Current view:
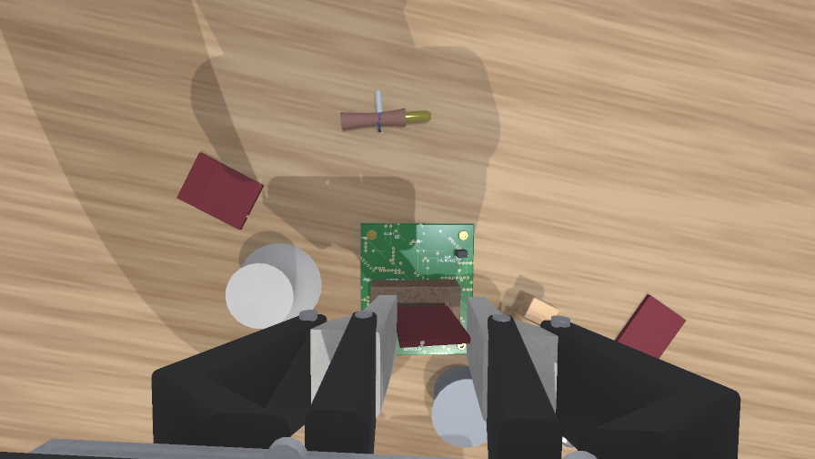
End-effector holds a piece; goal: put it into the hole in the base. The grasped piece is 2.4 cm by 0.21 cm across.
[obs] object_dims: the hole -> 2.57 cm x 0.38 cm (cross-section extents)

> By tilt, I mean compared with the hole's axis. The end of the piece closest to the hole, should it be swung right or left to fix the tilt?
It should be swung right.
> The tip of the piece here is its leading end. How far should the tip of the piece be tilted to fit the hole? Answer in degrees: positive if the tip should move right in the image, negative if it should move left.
+6°
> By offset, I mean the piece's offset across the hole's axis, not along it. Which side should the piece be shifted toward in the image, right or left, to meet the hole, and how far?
Left, 2.1 mm
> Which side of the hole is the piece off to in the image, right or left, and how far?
Right, 2.1 mm
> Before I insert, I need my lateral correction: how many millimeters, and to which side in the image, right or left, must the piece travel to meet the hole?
2.1 mm, left
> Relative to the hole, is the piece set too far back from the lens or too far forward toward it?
Too far back from the lens, 0.7 mm.
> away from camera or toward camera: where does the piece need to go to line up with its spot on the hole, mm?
toward camera, 0.7 mm
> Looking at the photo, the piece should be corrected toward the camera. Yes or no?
Yes
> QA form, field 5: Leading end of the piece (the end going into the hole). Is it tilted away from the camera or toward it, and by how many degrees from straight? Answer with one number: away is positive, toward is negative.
-2°
